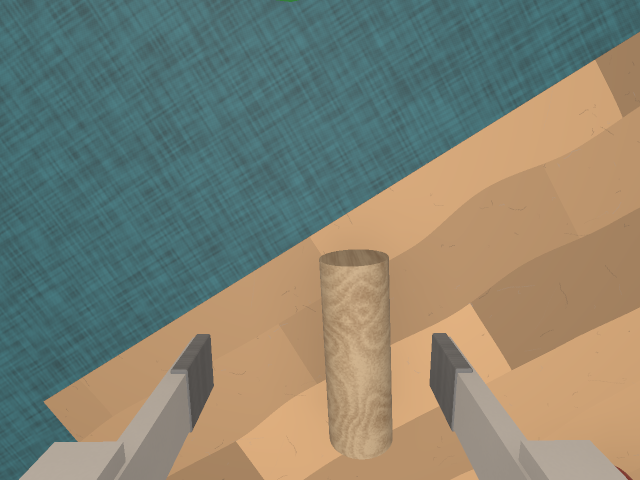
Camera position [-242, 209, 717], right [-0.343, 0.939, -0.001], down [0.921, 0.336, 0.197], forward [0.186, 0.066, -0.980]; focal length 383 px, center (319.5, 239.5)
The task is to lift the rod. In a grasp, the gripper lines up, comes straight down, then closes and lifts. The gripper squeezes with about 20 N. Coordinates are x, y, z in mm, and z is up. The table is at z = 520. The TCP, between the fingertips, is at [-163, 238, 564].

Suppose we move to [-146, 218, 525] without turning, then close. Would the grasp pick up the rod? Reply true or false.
false
